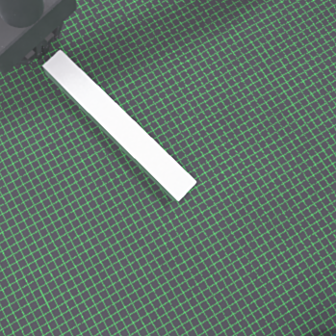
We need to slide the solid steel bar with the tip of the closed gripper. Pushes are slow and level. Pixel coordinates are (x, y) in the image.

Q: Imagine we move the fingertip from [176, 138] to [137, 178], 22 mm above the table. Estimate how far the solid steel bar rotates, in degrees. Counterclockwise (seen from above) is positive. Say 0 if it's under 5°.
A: -27
